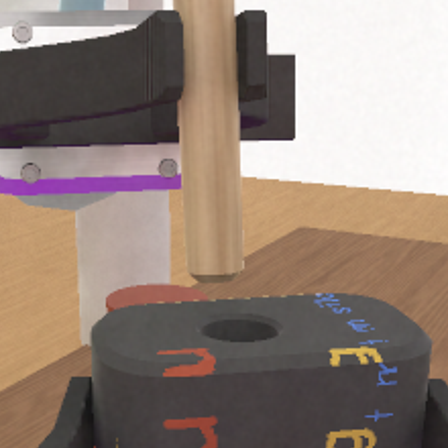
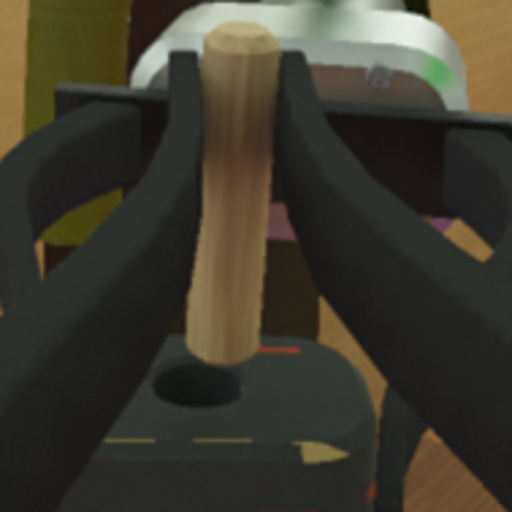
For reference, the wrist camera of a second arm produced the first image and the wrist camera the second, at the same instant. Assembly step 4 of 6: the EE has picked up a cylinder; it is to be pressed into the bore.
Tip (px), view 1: (215, 279)
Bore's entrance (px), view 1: (239, 326)
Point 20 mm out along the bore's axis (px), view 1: (243, 169)
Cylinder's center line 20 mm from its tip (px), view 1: (208, 119)
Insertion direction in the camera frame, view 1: [0.00, 0.94, 0.35]
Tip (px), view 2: (221, 353)
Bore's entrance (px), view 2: (197, 380)
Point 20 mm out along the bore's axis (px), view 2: (200, 203)
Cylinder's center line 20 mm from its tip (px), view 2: (232, 177)
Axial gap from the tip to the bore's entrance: 5.3 mm
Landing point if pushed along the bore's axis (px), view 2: (220, 400)
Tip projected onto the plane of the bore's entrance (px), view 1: (214, 318)
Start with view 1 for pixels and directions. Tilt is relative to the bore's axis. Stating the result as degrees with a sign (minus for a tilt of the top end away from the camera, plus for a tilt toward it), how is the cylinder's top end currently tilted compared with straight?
-5°
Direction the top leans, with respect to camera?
Away from the camera.
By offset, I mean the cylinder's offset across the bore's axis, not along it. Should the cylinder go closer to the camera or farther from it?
Closer
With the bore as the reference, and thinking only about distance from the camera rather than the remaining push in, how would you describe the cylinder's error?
Further from the camera than the target
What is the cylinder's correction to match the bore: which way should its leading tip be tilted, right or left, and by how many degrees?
Left, 3 degrees
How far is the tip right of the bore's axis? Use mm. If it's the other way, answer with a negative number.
-3.2
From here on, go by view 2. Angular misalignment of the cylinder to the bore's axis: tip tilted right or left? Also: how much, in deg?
Left, 2°
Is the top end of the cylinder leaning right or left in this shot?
Right.
